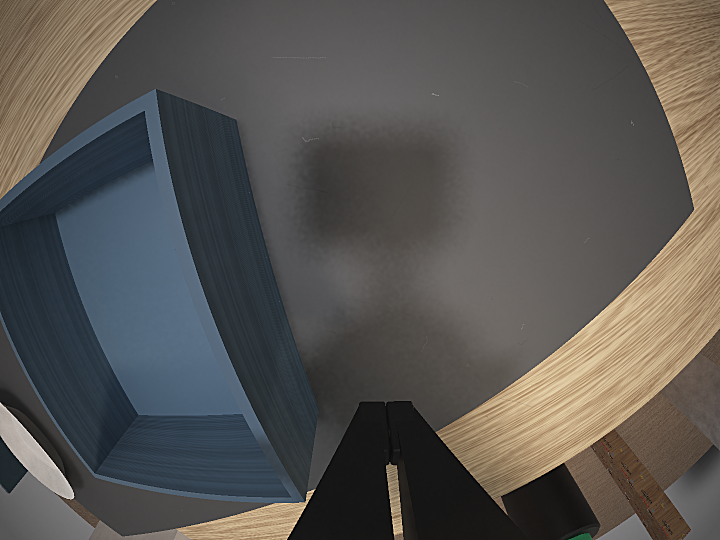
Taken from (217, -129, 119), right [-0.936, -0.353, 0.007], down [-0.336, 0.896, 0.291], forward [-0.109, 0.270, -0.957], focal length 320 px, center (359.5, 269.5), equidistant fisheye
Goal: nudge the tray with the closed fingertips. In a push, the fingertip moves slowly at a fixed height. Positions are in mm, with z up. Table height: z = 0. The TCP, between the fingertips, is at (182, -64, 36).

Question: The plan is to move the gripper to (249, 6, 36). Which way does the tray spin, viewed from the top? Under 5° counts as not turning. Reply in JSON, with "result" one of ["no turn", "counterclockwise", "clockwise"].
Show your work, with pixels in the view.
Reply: The push goes from (385, 408) to (185, 460).
In the view, it goes mostly left.
The center of mass is at (139, 324). Projected to the push's height, it's at (116, 343).
The push's line passes below the center of mass.
Pushing left, below the center of mass, turns it clockwise.
Answer: {"result": "clockwise"}
